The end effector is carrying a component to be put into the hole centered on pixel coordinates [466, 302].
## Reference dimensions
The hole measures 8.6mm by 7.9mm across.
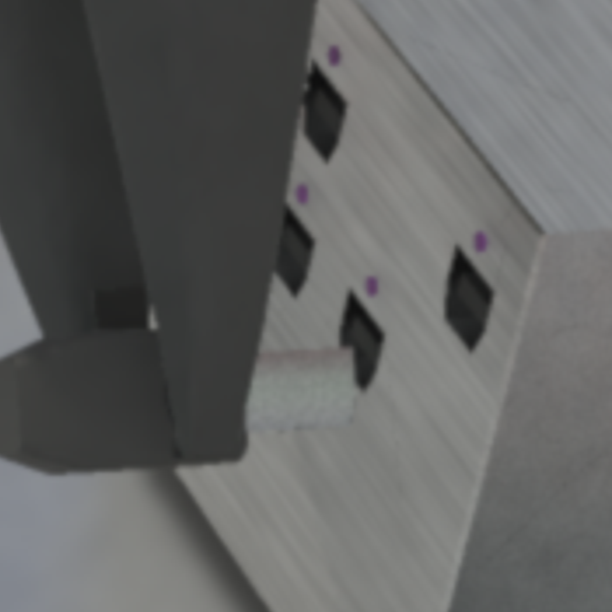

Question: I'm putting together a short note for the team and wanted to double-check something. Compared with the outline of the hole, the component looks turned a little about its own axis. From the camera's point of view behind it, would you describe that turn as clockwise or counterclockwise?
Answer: Counterclockwise
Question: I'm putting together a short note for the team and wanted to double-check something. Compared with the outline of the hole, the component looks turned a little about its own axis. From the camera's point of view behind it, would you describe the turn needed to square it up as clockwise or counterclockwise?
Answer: Clockwise
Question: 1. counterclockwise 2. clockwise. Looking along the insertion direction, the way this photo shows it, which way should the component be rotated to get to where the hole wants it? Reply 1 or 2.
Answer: 2
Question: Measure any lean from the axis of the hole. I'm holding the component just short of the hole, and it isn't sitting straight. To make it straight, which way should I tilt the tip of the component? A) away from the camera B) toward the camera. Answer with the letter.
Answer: A
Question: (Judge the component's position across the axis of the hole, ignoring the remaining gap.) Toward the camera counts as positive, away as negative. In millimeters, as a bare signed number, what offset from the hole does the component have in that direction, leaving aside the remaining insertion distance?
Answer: -4.4
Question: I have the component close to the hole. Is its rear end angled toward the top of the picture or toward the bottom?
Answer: Top
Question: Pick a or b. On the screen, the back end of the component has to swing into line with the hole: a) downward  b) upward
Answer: a
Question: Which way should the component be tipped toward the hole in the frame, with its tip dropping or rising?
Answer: rising
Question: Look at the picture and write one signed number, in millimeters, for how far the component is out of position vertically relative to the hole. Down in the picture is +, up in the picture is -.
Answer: +6.9 mm
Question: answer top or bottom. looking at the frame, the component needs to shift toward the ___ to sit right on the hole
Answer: top
